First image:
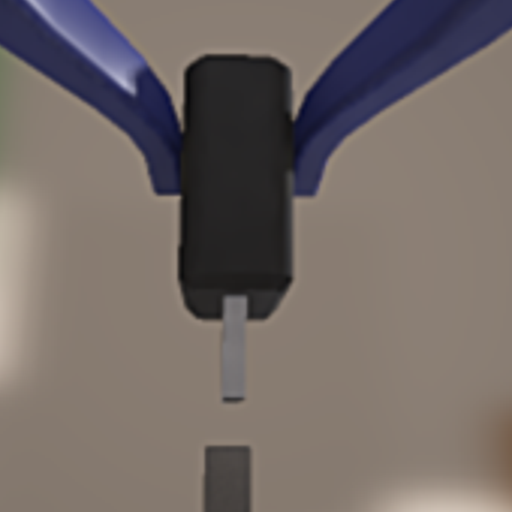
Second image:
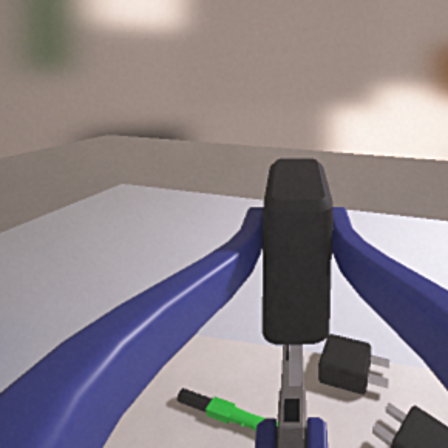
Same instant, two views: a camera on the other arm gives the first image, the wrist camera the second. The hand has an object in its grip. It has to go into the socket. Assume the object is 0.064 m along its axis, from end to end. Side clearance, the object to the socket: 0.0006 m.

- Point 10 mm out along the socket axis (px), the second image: [292, 351]
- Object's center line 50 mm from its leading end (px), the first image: [235, 162]
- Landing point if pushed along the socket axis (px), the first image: [231, 445]

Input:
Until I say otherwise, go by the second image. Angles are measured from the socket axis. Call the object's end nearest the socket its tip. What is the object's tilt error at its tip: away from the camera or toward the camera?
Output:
The tip is off by 2° away from the camera.

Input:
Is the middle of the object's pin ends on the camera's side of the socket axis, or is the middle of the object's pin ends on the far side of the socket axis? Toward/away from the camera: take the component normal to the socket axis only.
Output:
Far side

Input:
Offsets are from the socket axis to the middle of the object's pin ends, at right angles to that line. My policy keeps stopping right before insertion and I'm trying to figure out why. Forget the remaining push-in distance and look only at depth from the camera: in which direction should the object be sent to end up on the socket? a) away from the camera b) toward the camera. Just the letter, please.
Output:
b
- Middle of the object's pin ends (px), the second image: [294, 349]
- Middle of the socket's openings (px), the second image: [292, 378]

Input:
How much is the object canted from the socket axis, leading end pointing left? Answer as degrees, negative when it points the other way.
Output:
0
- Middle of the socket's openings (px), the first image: [228, 445]

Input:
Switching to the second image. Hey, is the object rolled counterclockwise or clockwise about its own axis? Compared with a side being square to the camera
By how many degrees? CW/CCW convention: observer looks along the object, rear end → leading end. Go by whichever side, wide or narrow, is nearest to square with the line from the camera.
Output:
Counterclockwise, 1 degree
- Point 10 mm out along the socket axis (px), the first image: [228, 391]
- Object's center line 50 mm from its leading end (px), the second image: [296, 215]
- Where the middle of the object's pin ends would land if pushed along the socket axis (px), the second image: [294, 370]
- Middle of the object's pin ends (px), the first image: [231, 402]
